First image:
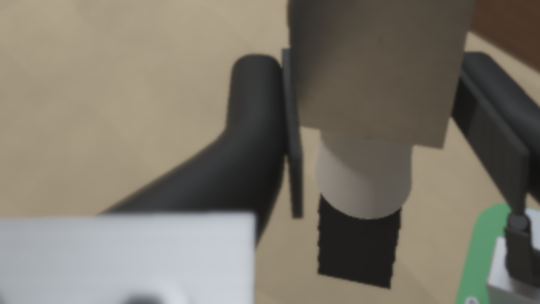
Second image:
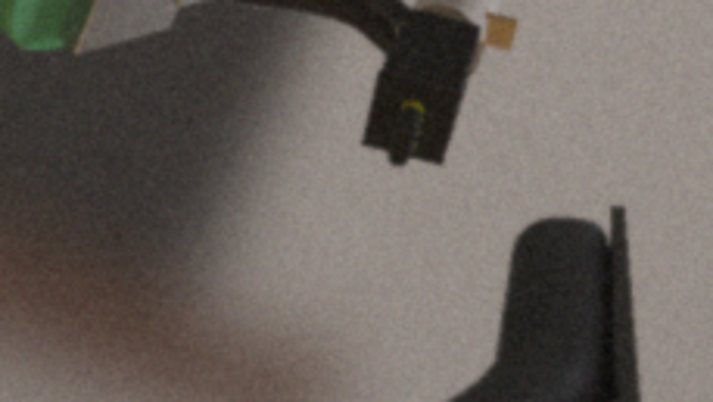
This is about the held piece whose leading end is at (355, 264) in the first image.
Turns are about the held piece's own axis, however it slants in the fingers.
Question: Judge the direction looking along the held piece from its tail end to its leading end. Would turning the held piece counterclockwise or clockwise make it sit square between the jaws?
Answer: counterclockwise
